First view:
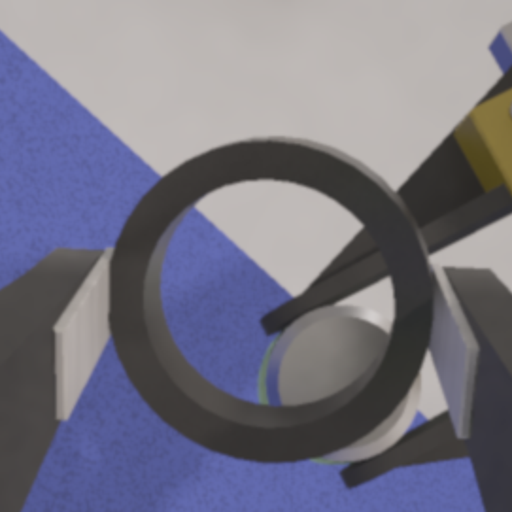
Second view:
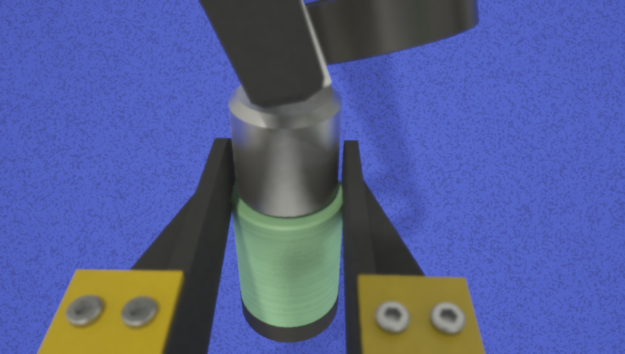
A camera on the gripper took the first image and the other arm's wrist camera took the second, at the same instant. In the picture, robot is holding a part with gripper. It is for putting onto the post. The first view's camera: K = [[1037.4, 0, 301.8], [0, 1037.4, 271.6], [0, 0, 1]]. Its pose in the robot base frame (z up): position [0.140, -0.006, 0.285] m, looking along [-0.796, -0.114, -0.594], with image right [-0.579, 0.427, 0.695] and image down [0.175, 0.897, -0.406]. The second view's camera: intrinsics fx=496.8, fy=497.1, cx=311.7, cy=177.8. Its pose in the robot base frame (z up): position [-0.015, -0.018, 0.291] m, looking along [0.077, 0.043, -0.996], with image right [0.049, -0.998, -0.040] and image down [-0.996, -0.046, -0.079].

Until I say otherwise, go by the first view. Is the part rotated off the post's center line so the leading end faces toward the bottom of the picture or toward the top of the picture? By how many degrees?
up, 19°
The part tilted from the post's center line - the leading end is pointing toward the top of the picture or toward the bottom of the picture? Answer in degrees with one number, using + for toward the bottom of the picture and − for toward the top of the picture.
-19
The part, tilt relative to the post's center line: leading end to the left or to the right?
right
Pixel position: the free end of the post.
(344, 381)
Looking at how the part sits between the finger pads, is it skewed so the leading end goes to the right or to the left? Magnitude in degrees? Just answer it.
right, 7°
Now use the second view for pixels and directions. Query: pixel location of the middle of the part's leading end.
(363, 43)
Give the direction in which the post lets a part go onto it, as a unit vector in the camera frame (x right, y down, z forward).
[-0.01, 0.80, 0.60]
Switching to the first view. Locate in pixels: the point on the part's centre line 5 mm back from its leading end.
(272, 299)
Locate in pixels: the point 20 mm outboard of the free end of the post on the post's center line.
(353, 377)
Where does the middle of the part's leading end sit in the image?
(277, 292)
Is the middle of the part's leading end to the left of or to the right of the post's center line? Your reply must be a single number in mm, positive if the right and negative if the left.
-10
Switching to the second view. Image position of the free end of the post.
(285, 91)
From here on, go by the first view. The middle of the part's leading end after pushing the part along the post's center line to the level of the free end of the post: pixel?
(277, 299)
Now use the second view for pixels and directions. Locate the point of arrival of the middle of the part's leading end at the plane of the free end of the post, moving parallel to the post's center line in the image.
(360, 85)
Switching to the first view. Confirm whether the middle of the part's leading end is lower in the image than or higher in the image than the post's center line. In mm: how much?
higher, 13 mm
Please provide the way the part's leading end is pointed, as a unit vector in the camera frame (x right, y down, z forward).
[0.12, -0.19, 0.97]
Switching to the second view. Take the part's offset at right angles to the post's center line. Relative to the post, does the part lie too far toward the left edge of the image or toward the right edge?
It lies too far toward the right edge.
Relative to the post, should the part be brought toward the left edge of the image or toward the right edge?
It should be brought toward the left edge.
